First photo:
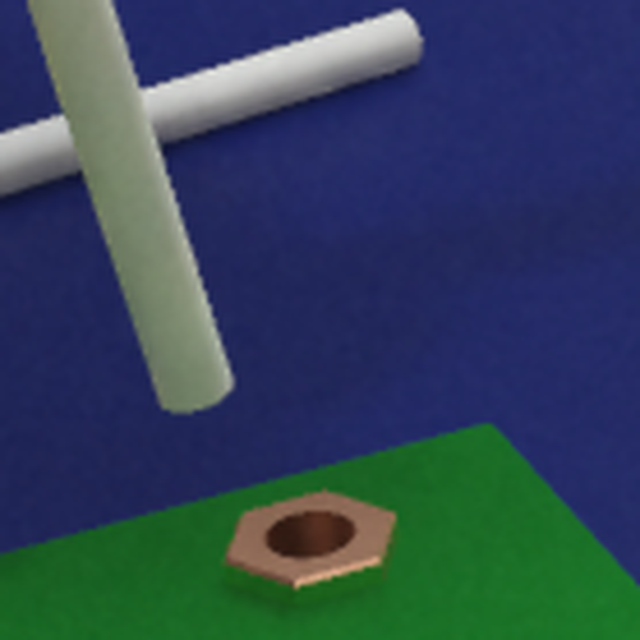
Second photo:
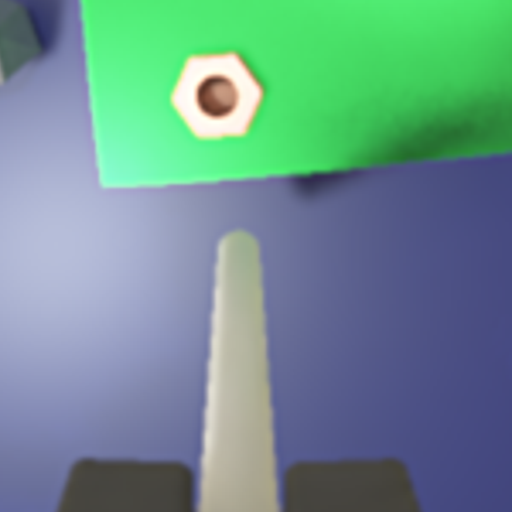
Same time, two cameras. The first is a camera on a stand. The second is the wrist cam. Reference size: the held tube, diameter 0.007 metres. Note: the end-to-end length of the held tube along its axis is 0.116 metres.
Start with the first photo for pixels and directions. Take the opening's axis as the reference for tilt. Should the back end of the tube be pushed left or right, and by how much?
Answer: Right, 9.3°

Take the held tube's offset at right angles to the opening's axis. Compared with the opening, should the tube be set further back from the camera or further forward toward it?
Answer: Further forward

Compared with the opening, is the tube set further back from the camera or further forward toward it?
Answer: Further back

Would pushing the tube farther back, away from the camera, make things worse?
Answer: Yes

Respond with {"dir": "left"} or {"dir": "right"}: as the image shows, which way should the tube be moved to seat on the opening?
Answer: {"dir": "right"}

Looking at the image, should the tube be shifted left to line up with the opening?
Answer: No

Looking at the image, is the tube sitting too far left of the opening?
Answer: Yes
